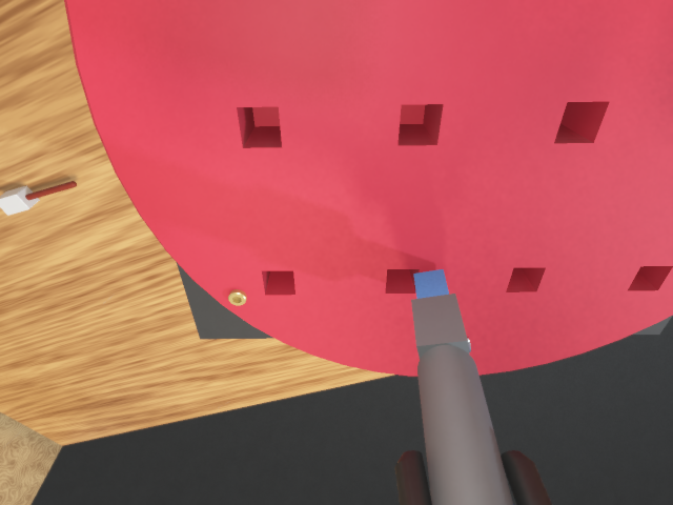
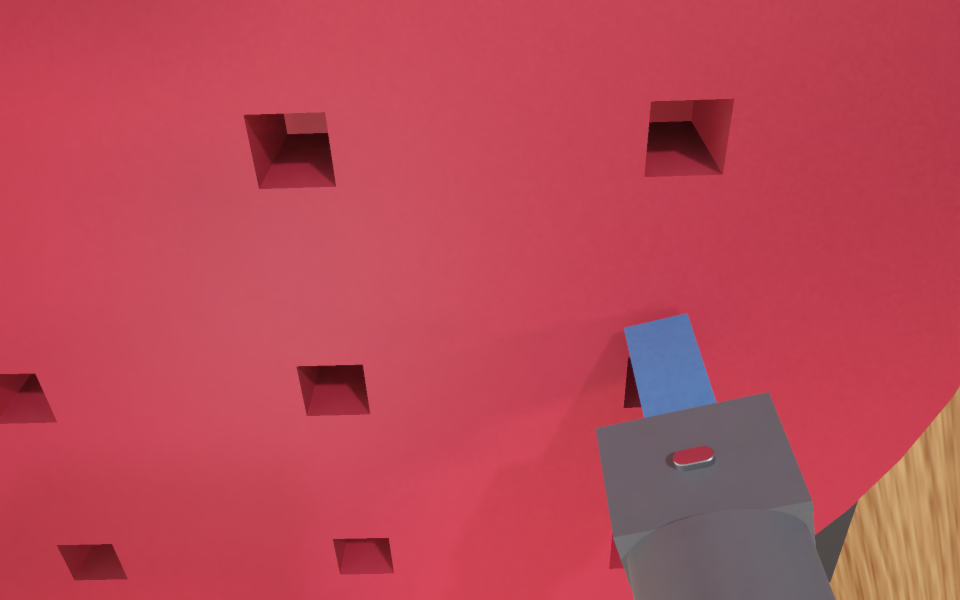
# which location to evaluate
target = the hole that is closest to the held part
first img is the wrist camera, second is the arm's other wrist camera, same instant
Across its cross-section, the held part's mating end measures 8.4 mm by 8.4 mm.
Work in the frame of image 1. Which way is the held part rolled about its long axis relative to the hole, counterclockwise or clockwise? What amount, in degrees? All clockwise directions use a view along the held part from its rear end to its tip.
counterclockwise, 15 deg
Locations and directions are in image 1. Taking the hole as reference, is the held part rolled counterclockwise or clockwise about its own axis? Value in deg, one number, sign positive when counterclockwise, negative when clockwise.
15
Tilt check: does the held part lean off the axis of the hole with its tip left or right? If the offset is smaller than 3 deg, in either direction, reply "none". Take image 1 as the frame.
right
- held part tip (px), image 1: [430, 281]
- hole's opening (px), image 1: [401, 281]
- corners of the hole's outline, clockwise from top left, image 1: [387, 269], [419, 269], [415, 293], [385, 293]
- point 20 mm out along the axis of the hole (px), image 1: [414, 332]
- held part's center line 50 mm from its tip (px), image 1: [462, 456]
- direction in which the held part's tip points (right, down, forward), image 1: [0.09, -0.57, 0.82]
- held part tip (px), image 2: [659, 341]
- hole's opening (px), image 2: [658, 382]
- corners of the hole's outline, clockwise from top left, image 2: [628, 357], [695, 355], [688, 406], [623, 407]
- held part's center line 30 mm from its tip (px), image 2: [712, 534]
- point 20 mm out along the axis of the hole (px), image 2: [689, 489]
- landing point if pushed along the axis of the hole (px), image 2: [658, 336]
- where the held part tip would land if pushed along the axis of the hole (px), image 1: [429, 279]
